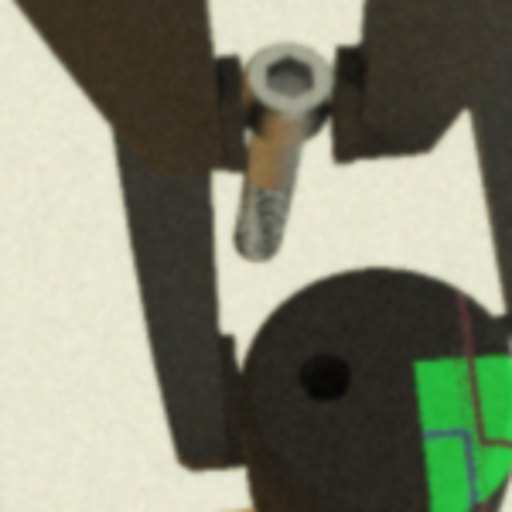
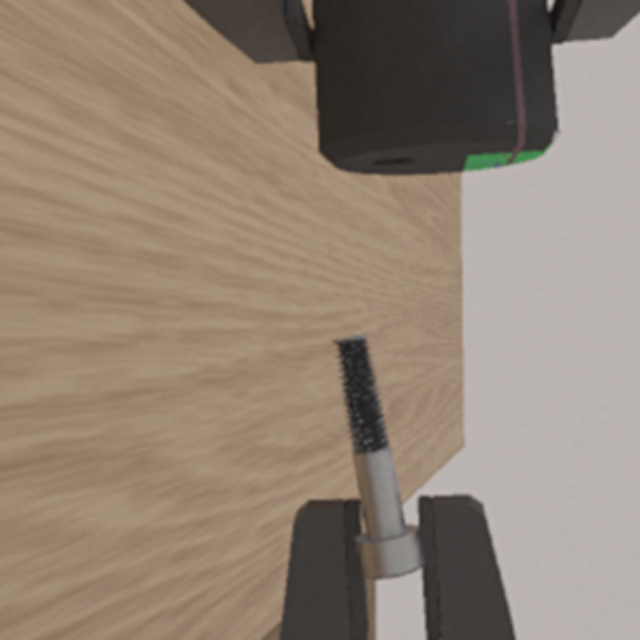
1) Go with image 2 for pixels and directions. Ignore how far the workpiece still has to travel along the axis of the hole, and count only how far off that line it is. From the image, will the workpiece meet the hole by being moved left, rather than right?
No
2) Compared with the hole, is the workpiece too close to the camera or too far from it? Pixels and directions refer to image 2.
Too close
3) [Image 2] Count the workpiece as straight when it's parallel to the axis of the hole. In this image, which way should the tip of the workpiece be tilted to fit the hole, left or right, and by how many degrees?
Right, 8 degrees
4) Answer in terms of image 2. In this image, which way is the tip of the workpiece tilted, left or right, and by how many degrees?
Left, 8 degrees
